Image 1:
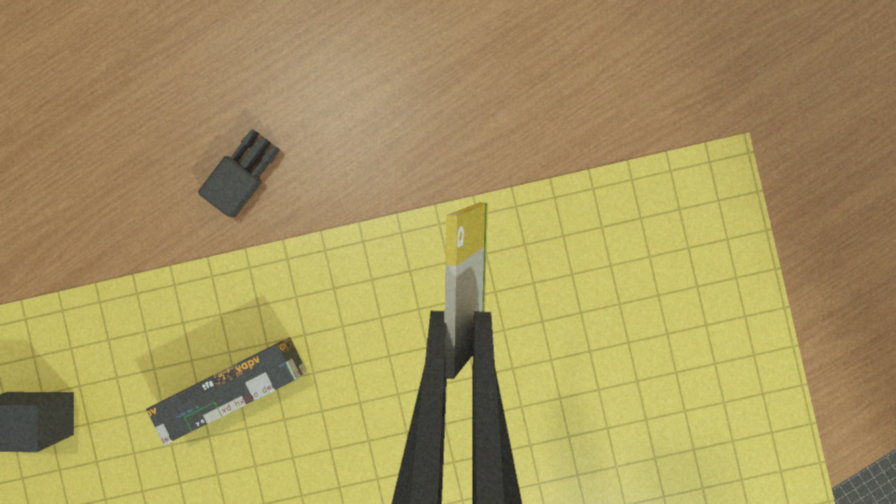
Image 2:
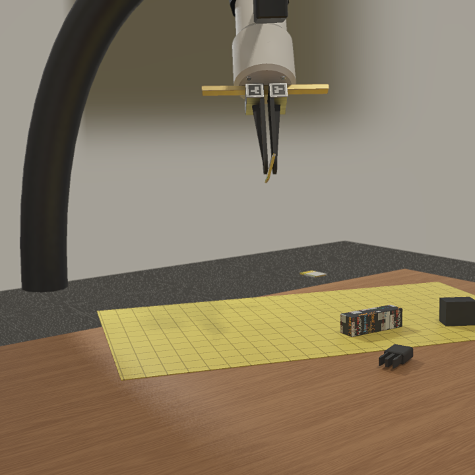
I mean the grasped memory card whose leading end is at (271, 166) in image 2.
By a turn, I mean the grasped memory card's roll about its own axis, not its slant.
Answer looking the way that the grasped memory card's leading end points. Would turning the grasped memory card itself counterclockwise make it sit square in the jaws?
No
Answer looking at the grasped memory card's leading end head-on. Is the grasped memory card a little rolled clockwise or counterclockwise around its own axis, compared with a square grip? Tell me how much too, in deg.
Clockwise, 16°
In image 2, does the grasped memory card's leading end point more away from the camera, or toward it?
Toward
